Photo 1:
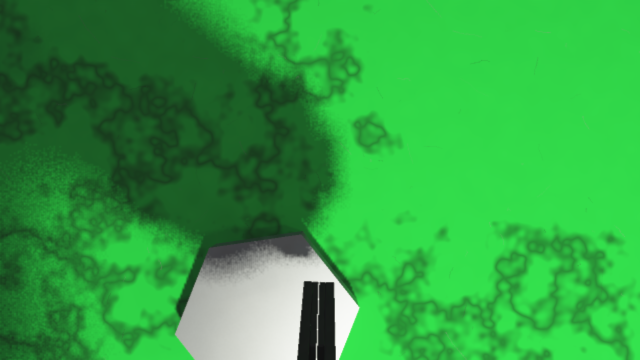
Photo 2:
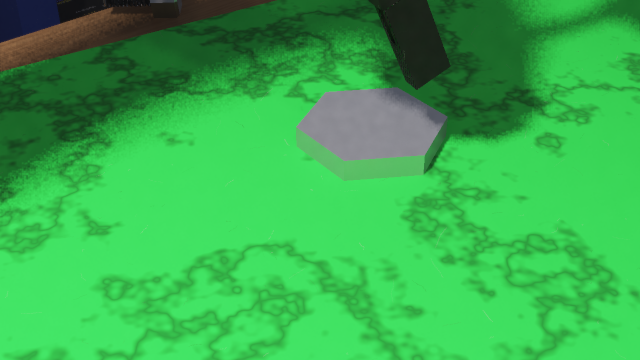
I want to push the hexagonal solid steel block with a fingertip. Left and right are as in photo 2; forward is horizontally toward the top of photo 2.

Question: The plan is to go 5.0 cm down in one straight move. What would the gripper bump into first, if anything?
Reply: The hexagonal solid steel block
